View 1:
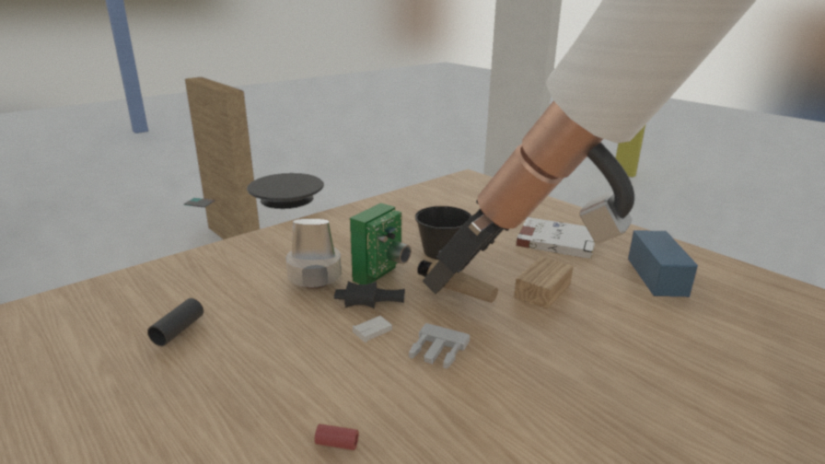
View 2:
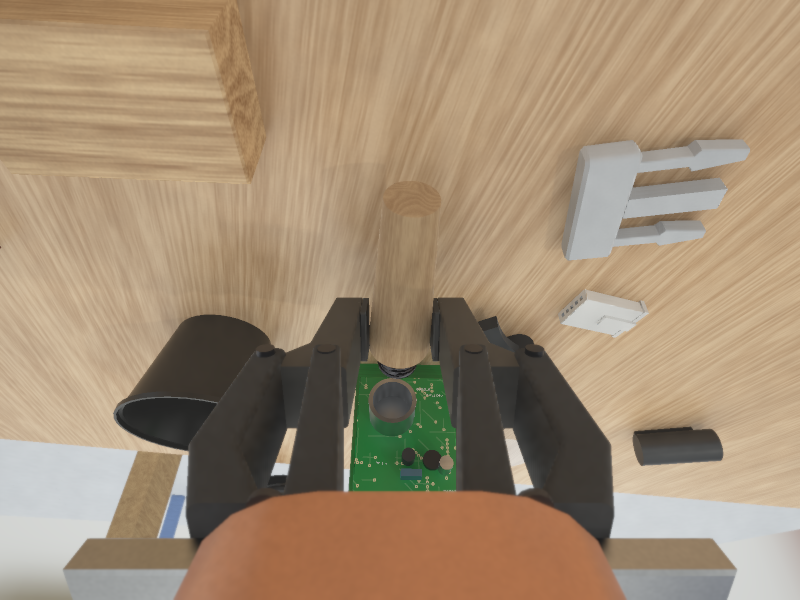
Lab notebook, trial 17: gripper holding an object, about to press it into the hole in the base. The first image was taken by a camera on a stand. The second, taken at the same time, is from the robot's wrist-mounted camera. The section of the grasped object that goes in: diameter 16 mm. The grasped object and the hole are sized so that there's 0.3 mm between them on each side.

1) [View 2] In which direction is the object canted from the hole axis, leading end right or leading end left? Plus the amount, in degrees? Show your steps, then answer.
Leading end at [397, 362]
50 mm back along its center line: [404, 277]
If it were straight, that would be at [402, 280]
The difference has a component of 2.7 px right
At about 3.28 px/mm, that's 2.7 / 3.28 = 0.8 mm
Its rear end leans asin(0.8 / 50) = 1° that way, so its leading end points left
Final answer: Left, 1°
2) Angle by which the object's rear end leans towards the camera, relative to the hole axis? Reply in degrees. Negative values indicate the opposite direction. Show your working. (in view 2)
If it were straight, the object would be seen about 29° from end-on
It's seen about 31° from end-on
Its rear end leans 31 - 29 = 2° away from the camera, so its leading end points towards the camera
Final answer: -2
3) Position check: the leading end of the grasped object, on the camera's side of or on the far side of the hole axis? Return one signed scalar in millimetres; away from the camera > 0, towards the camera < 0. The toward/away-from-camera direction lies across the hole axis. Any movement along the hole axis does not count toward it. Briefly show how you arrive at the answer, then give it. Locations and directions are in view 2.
View 2: leading end at [397, 362], hole at [392, 399]
View 1: leading end at [421, 267], hole at [405, 254]
Let g be the gap along the axis, d the offset away from view 2's camera, and s the offset to the right in view 2
s ≈ 1.1 mm
In view 2 it looks 14.5 mm out along the axis: 0.41 g + 0.91 d - 0.01 s = 14.5
In view 1 it looks 18.3 mm out along the axis: 0.86 g + 0.26 d - 0.45 s = 18.3
Solving: g = 19.7 mm, d = 7.1 mm
Final answer: 7.1
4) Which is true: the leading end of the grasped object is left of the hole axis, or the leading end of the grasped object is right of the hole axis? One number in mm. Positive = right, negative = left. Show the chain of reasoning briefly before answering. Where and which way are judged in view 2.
Leading end at [397, 362], hole at [392, 399]
Gap along the axis ≈ 19.8 mm
Pushed straight in, it lands at [395, 384]
Its miss has a component of 2.5 px right
Scale that way ≈ 2.35 px/mm
Offset = 2.5 / 2.35 = 1.1 mm
Final answer: 1.1
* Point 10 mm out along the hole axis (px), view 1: [413, 257]
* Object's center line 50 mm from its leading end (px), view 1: [465, 284]
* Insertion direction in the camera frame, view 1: [-0.82, -0.25, 0.52]
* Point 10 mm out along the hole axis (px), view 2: [393, 389]
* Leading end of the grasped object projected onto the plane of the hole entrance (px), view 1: [404, 261]
